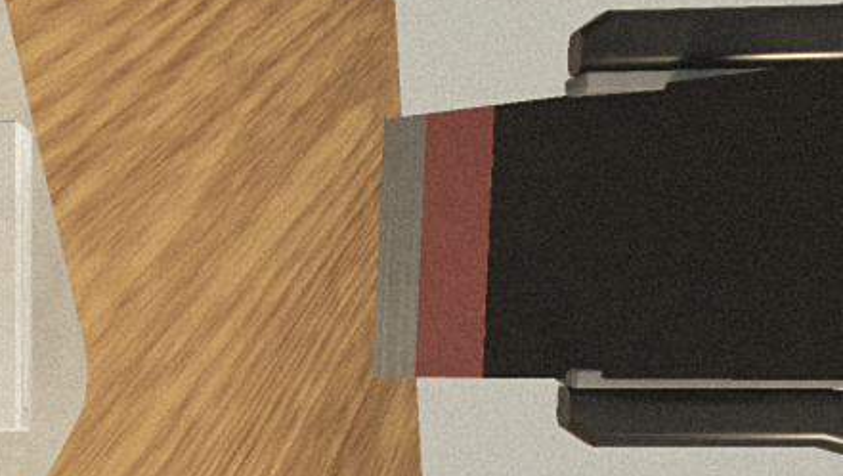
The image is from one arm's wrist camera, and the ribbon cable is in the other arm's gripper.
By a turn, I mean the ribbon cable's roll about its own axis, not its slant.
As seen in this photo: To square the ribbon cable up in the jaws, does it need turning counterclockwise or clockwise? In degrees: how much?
Counterclockwise, 7°
